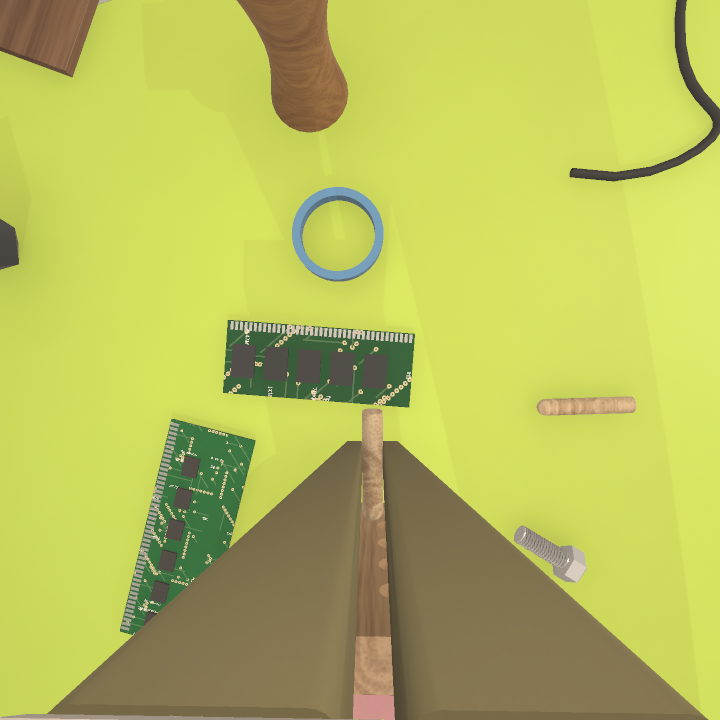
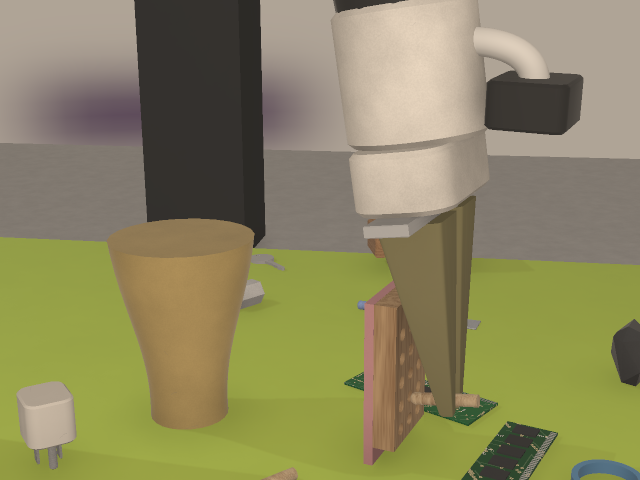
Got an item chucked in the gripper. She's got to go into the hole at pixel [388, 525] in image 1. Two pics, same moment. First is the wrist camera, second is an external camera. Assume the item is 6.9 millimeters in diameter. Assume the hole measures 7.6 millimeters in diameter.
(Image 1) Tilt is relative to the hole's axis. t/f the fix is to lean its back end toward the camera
false

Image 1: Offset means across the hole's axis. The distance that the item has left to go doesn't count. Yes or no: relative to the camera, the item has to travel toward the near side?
No

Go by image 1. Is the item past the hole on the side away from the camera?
No

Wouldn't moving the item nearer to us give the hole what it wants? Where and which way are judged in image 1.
No

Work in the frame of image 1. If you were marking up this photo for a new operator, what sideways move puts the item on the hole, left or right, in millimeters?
Right, 5.4 mm
